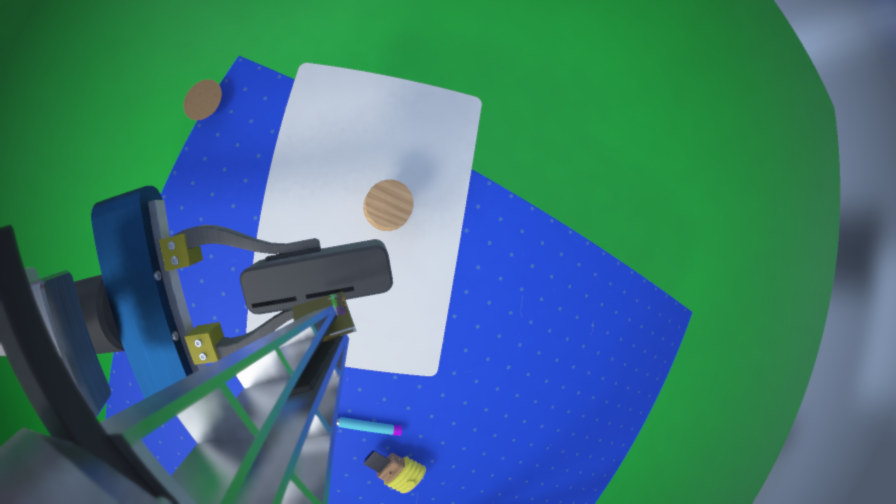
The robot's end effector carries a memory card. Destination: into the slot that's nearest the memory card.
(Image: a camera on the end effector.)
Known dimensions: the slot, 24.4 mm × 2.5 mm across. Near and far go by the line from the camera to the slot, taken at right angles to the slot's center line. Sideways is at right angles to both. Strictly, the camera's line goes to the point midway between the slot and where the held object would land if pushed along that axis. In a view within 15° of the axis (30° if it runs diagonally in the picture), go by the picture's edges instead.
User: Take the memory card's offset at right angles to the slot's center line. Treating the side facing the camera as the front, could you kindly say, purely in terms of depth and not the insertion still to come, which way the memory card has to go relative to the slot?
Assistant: Toward the front
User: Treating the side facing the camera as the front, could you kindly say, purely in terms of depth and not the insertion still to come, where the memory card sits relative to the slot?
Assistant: Behind it
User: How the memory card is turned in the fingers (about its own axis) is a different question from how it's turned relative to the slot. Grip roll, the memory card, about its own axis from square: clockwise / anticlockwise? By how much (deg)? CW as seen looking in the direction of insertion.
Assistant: 10° clockwise
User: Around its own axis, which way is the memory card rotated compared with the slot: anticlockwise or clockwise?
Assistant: Anticlockwise
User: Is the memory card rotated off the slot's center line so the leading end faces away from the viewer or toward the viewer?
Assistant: Toward
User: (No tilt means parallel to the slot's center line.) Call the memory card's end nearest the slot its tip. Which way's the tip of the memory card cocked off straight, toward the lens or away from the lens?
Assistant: Toward
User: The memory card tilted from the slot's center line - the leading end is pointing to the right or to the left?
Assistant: Left
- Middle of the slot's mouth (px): (329, 292)
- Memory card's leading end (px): (318, 300)
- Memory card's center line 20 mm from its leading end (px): (322, 322)
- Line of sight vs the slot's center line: 17°
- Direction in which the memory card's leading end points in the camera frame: [-0.40, -0.31, 0.86]
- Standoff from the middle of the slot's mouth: 0.012 m
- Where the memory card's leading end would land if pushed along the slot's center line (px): (321, 293)
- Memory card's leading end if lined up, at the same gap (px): (327, 299)
